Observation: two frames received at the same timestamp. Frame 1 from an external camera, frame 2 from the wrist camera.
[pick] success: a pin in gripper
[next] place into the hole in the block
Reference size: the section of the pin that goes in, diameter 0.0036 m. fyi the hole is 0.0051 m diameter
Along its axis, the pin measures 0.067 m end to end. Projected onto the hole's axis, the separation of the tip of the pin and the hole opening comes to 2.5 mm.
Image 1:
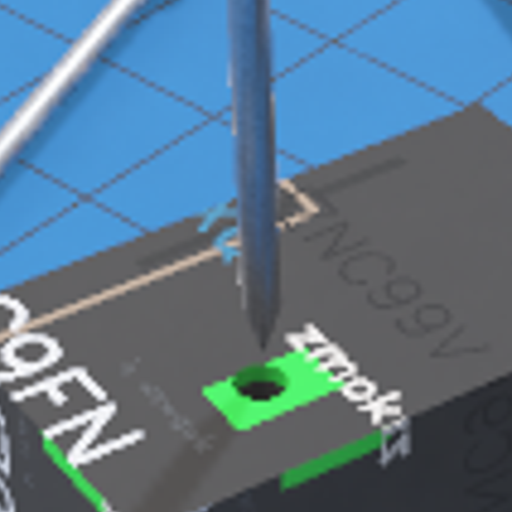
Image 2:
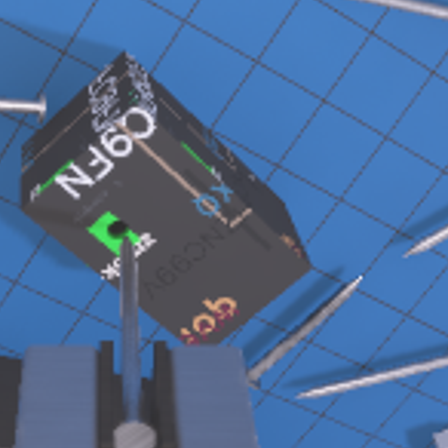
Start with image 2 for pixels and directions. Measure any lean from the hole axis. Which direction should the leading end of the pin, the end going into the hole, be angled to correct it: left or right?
left
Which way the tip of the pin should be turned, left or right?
It should be turned to the left.
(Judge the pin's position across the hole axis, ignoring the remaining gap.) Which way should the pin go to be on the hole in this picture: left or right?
left
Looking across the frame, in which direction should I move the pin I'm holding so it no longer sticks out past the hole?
To the left.
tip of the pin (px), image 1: (263,348)
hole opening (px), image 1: (260,382)
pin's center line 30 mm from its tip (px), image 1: (252,85)
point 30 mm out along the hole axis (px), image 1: (253,108)
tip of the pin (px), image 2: (126,235)
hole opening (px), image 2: (117,230)
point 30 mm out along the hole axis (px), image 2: (129,306)
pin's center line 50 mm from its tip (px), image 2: (131,376)
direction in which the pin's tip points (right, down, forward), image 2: [0.01, -0.45, 0.89]
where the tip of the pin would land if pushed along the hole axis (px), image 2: (125,229)
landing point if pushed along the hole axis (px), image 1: (263,369)
